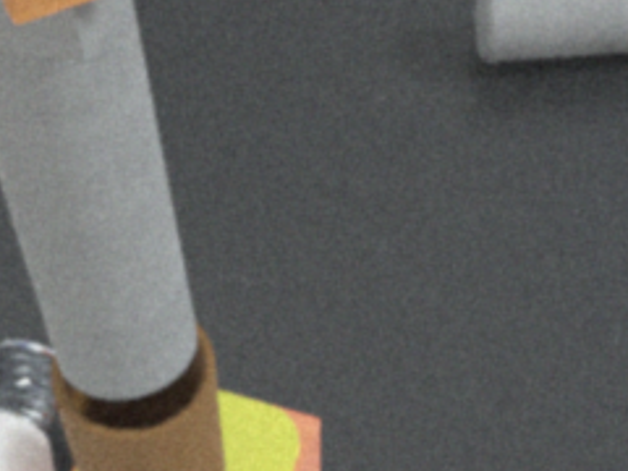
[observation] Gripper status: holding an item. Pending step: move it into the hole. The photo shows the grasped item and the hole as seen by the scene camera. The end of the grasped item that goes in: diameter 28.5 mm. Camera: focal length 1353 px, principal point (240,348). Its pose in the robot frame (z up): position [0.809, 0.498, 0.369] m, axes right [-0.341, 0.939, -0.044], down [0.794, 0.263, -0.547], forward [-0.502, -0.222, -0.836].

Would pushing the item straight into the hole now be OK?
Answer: No. Tilt the item's back end 8 degrees nearer to the camera, pivoting on its lower end. Then guide it straight in.
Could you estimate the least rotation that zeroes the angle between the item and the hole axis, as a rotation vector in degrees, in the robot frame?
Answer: [-6, 6, 0]
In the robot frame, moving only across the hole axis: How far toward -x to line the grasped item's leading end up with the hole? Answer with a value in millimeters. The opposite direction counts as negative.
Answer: 0.1
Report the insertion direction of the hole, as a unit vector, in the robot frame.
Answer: [0.00, 0.00, -1.00]
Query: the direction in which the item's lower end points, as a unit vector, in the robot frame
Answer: [0.11, 0.10, -0.99]
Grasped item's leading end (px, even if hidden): (128,349)
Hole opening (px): (132,367)
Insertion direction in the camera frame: [0.04, 0.55, 0.84]
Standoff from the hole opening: 7.1 mm
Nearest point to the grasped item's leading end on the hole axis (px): (128,348)
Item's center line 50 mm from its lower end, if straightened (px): (95,190)
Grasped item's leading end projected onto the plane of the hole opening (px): (131,367)
